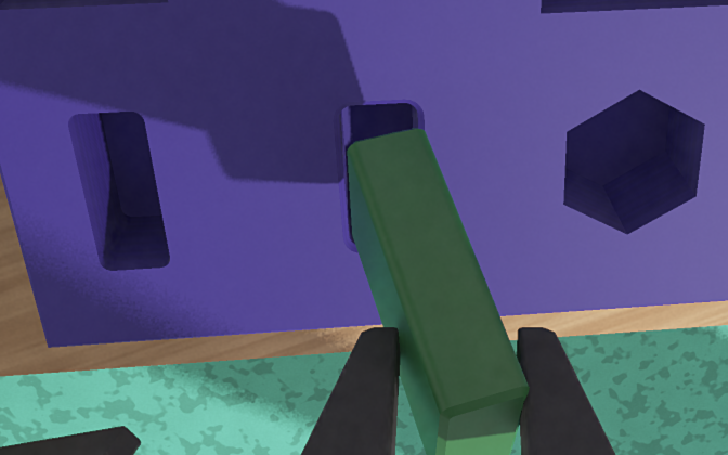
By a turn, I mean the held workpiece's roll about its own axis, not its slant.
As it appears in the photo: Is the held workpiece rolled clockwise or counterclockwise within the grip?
Clockwise
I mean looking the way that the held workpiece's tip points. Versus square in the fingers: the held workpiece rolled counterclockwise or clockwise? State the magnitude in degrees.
Clockwise, 3°
